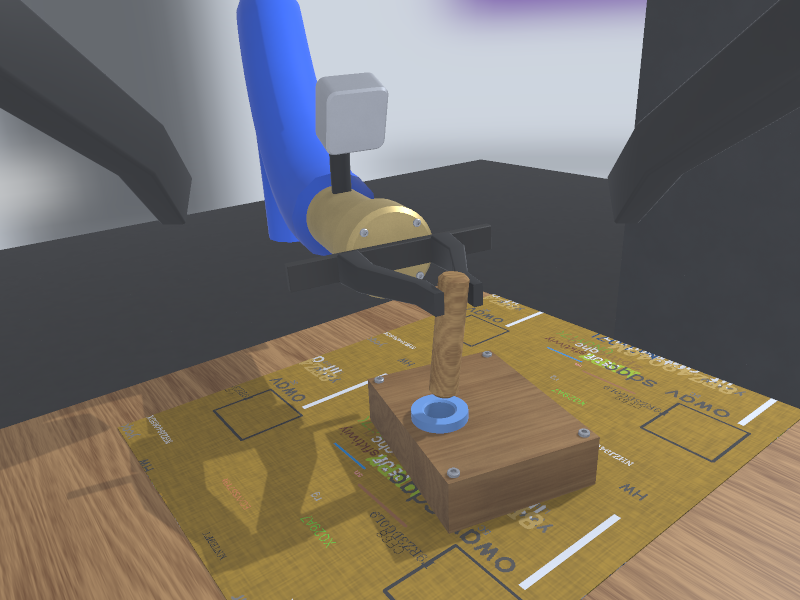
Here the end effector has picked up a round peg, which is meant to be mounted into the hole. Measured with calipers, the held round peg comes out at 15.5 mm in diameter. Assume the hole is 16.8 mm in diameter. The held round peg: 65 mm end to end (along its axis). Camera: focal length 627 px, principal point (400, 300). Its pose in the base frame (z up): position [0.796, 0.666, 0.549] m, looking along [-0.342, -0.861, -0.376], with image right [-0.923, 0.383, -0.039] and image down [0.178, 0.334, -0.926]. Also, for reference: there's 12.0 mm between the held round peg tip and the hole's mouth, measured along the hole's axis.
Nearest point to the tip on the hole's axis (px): (439, 389)
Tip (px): (443, 393)
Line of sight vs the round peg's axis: 63°
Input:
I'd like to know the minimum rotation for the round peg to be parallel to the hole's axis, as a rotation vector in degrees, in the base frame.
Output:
[0, 6, 0]
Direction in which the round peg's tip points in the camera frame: [-0.06, 0.94, 0.33]
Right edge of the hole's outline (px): (455, 408)
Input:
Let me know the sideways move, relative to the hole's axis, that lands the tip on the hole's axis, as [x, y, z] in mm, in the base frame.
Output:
[0.1, -4.7, 0.0]
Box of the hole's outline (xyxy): [424, 400, 455, 417]
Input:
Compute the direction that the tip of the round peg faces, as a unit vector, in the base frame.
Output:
[0.11, 0.01, -0.99]
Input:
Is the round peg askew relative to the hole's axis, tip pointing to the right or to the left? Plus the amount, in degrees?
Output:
Left, 5°
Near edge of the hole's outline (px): (439, 417)
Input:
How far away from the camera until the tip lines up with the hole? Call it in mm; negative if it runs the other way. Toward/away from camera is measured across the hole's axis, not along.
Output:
4
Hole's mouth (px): (439, 408)
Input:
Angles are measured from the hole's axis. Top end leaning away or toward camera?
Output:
away
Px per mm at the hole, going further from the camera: 1.0
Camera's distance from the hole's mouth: 34.5 cm
